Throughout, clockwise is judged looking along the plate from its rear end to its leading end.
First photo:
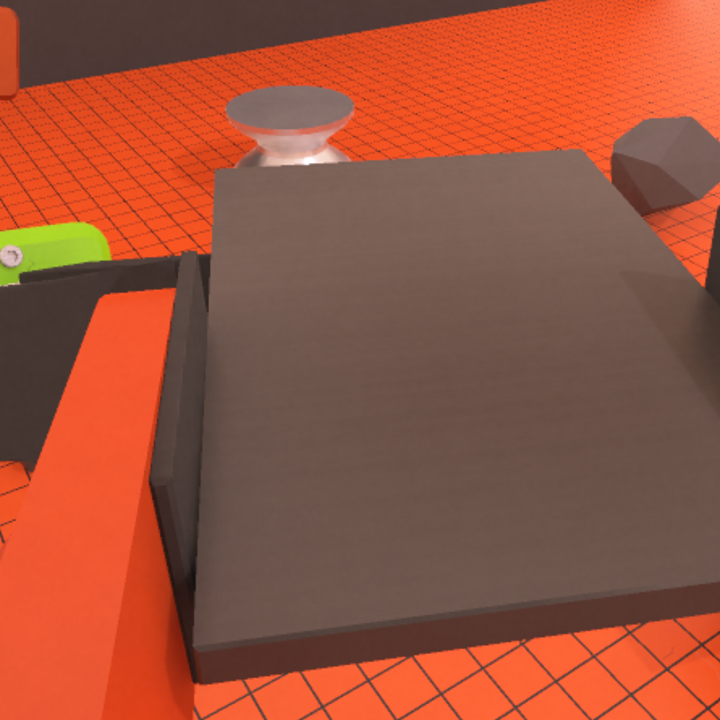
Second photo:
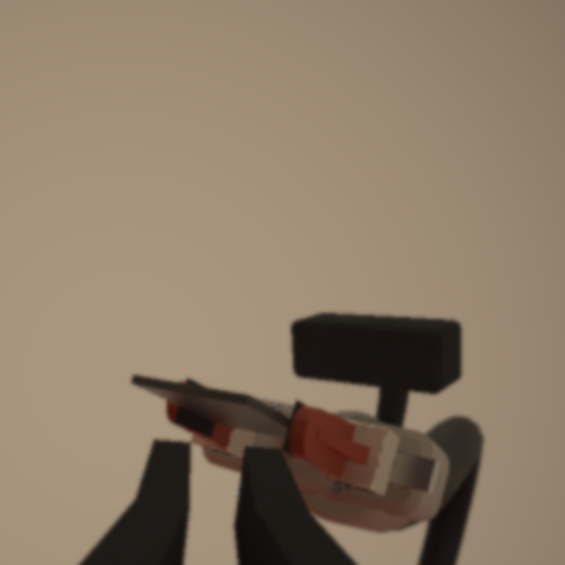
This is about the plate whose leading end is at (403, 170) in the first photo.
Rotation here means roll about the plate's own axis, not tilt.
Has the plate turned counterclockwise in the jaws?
No
